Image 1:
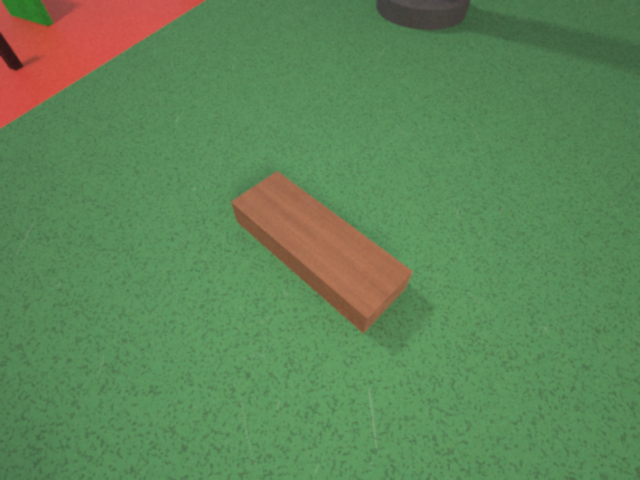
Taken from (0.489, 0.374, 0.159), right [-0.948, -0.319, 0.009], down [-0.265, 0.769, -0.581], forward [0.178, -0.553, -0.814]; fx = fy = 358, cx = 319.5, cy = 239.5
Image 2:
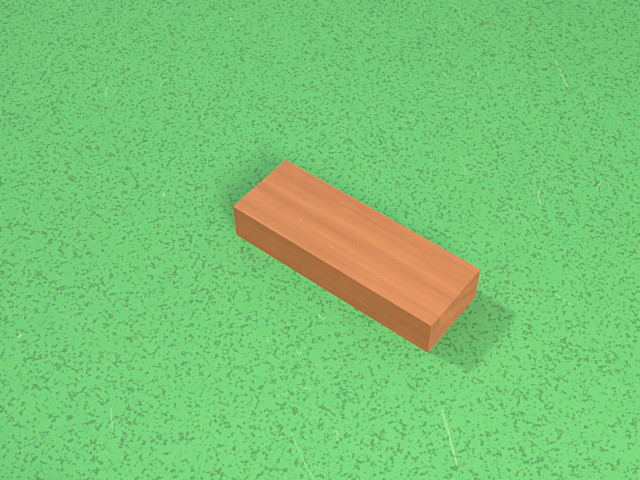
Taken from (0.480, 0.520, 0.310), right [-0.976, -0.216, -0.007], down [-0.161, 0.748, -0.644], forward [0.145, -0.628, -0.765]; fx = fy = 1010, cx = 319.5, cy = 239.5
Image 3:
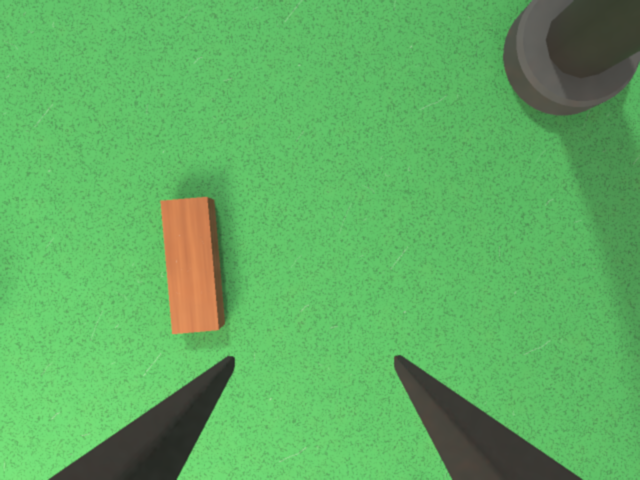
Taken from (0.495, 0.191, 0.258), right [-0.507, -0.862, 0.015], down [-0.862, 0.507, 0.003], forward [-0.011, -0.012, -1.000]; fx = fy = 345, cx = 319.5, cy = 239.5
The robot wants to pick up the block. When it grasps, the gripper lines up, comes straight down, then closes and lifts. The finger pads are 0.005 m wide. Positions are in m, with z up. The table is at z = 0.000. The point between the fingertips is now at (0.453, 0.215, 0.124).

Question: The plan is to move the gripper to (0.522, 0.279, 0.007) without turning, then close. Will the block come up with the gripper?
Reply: Yes.

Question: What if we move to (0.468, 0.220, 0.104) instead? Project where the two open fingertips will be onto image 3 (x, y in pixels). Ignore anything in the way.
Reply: (218, 323) and (357, 323)

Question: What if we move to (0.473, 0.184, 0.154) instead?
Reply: (268, 290) and (473, 290)

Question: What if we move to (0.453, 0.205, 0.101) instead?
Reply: (265, 333) and (401, 332)

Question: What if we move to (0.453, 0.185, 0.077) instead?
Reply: (304, 301) and (422, 301)

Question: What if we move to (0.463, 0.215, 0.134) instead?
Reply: (215, 350) and (387, 349)

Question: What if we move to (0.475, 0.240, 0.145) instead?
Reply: (120, 369) and (311, 368)

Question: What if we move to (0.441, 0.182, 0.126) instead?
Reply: (325, 347) and (486, 346)
